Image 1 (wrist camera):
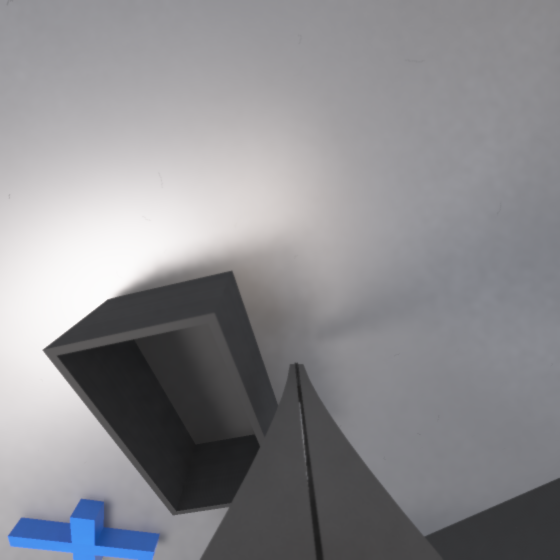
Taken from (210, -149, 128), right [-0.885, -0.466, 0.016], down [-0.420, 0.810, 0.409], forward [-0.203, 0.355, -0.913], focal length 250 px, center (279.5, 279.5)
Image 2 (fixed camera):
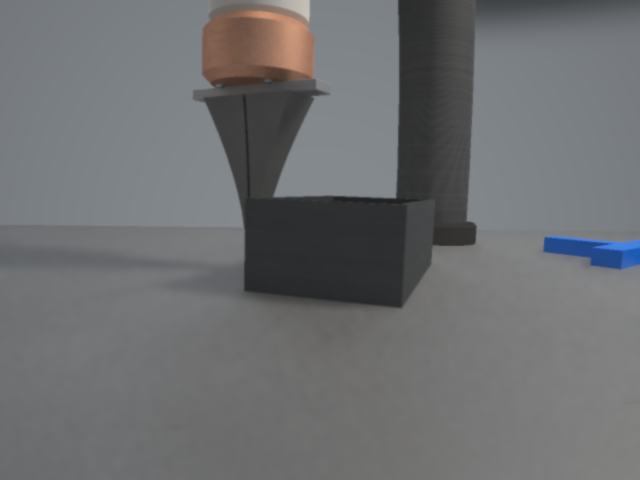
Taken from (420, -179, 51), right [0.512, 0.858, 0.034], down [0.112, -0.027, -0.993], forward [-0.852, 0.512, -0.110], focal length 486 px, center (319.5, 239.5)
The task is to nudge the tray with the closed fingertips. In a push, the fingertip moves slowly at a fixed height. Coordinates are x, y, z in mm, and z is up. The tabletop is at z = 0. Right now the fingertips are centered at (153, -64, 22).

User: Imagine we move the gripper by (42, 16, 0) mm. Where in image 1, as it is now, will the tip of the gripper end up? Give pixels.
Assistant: (213, 363)

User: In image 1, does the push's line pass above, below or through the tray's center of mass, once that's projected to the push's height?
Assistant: Above it

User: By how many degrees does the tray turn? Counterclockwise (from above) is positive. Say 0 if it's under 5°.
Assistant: 20
